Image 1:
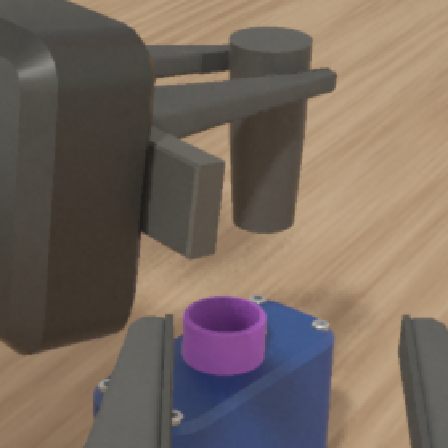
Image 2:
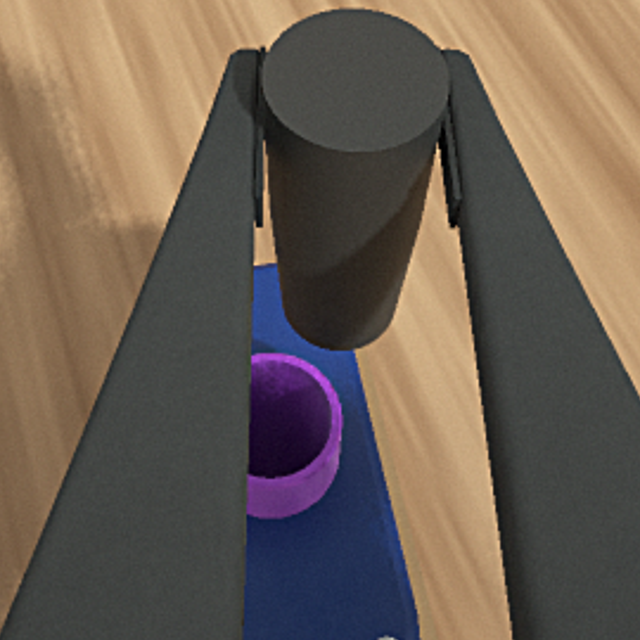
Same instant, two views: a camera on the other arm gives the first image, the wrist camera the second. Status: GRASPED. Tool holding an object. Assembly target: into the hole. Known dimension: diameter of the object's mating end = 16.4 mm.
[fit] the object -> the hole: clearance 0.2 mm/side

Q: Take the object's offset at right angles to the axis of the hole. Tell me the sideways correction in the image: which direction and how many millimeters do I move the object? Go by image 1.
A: Left, 8.1 mm
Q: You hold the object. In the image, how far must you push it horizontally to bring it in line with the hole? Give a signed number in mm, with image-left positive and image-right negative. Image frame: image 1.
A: +8.1 mm
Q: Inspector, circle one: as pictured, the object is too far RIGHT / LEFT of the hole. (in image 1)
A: Right
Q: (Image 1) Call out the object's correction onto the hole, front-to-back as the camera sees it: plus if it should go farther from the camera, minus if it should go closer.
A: +4.0 mm
